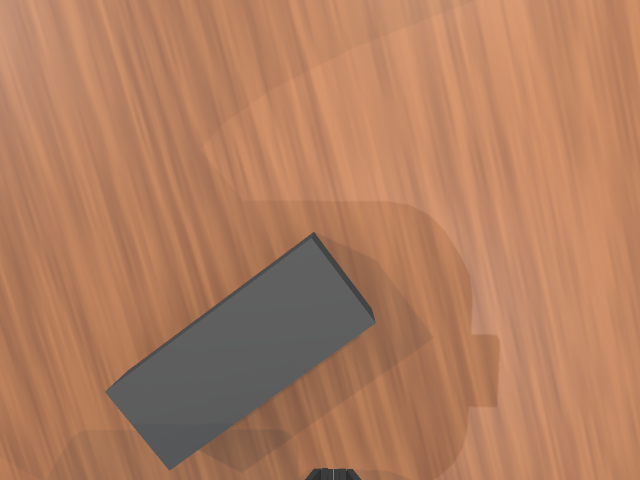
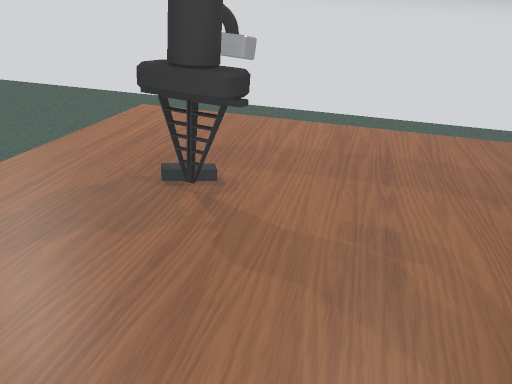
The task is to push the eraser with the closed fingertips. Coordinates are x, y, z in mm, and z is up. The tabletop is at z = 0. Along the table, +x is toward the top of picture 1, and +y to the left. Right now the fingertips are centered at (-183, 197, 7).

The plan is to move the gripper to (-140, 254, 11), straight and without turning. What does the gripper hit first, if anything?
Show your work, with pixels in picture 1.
Path of the gripper's tip: (333, 477) to (76, 302)
Height above the table: 7 mm to 11 mm
After 22 mm, a finger hits the eraser at (228, 424).
Answer: The eraser
